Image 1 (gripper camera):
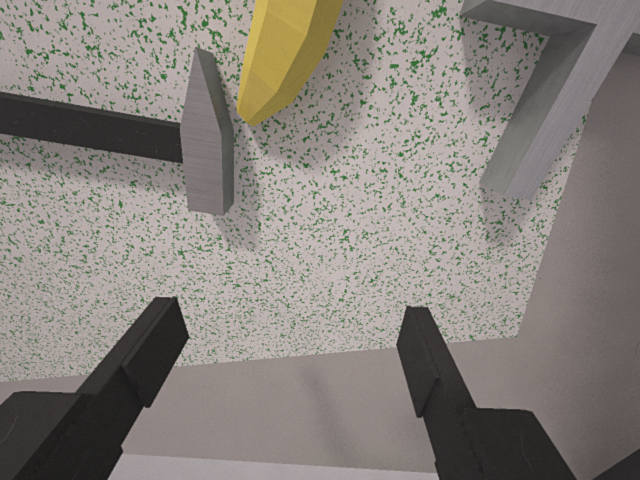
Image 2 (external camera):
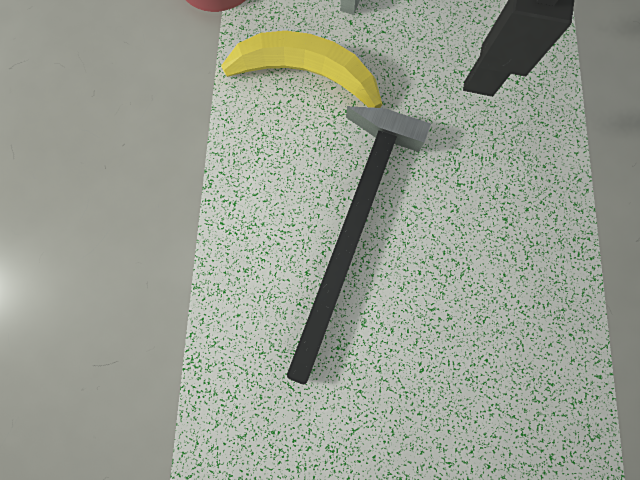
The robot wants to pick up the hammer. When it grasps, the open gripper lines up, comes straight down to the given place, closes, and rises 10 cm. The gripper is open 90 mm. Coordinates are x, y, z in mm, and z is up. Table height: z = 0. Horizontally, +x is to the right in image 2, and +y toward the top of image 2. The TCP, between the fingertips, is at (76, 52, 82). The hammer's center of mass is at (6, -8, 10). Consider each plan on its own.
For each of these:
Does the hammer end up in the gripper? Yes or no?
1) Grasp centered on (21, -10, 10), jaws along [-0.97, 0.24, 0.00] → Yes
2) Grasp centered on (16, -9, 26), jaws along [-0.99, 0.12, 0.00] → No
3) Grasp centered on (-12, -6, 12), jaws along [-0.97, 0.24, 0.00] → No
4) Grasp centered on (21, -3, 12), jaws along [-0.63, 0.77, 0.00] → No
